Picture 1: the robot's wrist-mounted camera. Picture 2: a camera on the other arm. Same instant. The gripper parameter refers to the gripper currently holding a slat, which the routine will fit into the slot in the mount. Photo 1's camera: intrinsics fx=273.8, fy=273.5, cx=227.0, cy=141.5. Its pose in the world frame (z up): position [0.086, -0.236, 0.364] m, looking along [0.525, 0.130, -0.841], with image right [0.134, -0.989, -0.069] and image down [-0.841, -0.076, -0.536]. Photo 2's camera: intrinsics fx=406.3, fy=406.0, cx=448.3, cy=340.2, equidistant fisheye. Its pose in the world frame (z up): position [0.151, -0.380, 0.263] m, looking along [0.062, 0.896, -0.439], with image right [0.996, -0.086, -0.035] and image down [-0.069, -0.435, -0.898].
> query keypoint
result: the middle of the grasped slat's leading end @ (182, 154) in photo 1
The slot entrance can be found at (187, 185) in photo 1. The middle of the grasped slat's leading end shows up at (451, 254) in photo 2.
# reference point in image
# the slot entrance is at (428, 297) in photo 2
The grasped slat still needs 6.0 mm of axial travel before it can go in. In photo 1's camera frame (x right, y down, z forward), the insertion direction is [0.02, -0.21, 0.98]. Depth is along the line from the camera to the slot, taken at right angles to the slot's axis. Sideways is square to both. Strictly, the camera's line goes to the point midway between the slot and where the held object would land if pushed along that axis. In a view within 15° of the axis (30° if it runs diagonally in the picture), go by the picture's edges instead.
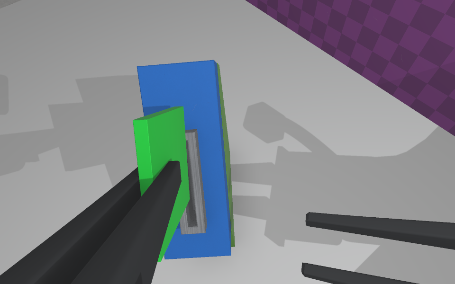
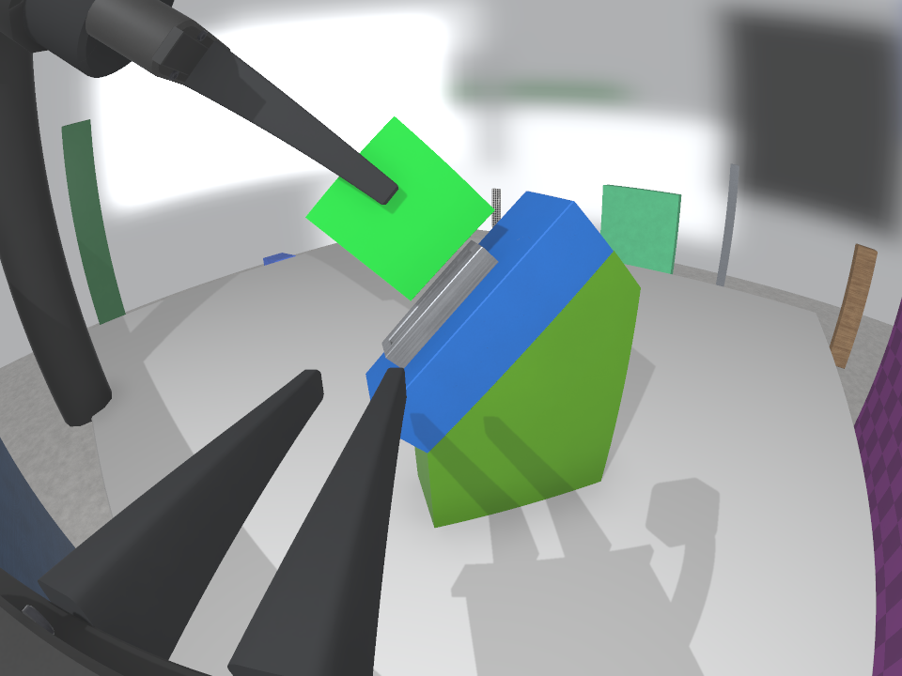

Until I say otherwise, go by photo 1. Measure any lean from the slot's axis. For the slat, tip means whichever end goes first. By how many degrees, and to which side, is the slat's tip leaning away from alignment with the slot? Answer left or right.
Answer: 2 degrees, right

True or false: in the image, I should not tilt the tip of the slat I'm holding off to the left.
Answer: False

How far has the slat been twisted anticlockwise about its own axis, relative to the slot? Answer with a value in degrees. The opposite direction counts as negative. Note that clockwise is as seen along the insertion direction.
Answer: -2

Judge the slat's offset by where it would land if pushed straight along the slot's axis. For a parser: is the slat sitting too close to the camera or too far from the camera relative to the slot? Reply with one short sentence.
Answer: It is too close to the camera.

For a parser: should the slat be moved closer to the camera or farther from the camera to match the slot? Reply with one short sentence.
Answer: It should be moved farther from the camera.
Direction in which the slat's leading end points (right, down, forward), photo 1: [0.05, -0.21, 0.98]
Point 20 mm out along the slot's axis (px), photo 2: (398, 273)
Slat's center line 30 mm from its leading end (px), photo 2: (406, 214)
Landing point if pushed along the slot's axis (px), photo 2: (459, 261)
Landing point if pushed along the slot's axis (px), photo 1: (184, 151)

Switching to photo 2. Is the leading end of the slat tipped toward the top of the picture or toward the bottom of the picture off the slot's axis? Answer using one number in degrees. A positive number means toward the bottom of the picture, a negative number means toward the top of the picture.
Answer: 1

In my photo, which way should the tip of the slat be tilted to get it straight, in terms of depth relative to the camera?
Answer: Away from the camera
